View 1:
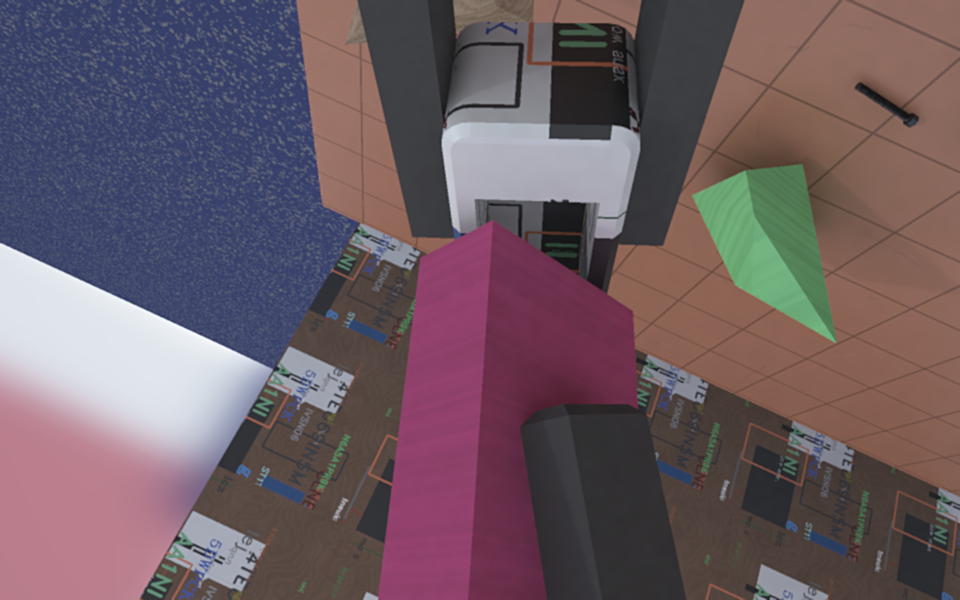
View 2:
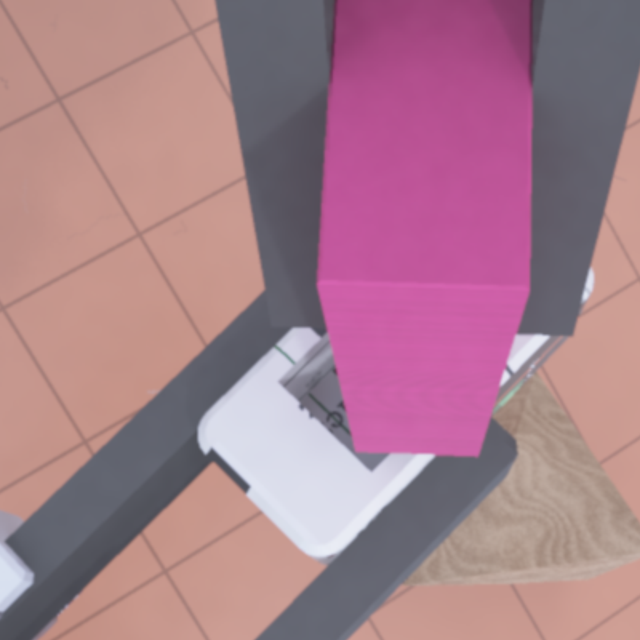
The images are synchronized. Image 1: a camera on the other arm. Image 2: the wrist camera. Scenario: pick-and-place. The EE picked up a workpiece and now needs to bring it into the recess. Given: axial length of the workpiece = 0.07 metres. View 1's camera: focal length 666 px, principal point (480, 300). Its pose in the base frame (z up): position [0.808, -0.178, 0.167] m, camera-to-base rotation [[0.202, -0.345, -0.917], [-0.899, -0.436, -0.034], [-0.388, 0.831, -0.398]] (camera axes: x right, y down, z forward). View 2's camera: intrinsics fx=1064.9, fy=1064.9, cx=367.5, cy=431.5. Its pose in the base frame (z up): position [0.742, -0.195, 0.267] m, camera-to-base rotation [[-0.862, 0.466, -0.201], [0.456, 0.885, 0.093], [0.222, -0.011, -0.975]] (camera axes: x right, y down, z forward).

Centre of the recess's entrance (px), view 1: (533, 271)
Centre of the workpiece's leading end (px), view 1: (532, 284)
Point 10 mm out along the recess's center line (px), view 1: (531, 316)
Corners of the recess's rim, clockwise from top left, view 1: (474, 198), (600, 202), (578, 327), (484, 322)
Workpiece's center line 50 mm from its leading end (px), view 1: (523, 562)
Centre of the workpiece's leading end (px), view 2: (421, 325)
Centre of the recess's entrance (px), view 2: (420, 330)
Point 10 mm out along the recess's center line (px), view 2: (420, 310)
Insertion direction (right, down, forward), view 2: [0.05, 0.19, 0.98]
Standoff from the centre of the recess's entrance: 2.9 mm
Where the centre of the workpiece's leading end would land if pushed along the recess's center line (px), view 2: (421, 331)
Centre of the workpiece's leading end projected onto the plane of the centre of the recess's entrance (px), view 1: (532, 271)

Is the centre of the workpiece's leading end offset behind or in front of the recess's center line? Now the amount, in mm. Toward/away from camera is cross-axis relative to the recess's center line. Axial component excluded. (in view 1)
In front, 0.1 mm

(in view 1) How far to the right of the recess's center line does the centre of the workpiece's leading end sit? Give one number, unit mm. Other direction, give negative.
-0.2

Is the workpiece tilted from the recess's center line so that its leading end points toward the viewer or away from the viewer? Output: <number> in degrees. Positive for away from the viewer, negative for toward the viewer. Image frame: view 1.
-2

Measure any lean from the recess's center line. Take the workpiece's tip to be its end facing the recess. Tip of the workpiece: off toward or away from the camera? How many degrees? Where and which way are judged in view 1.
Toward, 2°

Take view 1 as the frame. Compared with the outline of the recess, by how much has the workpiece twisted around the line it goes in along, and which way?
Anticlockwise, 42°.

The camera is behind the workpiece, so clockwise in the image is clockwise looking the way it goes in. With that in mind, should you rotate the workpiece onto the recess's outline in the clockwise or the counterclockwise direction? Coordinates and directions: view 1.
Rotate it in the clockwise direction.

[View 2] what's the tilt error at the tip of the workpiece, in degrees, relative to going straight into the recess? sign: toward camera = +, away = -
+2°
